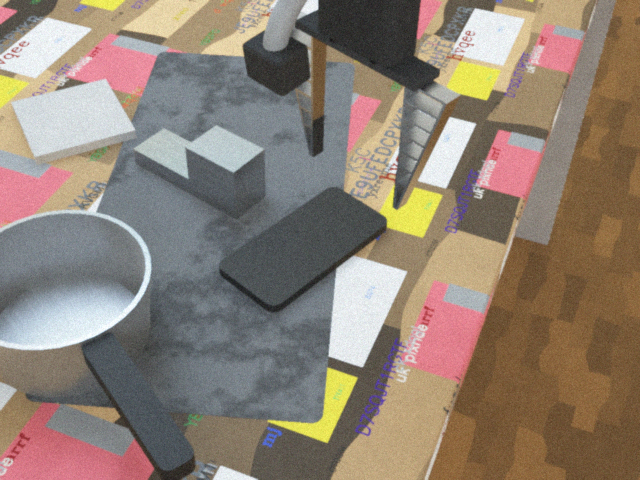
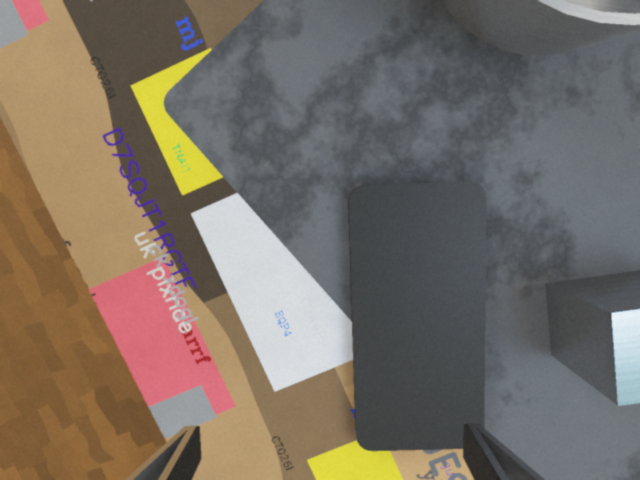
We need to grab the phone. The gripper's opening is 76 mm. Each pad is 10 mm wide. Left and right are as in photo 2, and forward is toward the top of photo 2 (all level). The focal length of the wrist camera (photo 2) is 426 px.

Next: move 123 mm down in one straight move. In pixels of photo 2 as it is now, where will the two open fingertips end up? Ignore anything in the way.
(263, 315) and (395, 313)

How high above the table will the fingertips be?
-25 mm

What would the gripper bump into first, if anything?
The phone
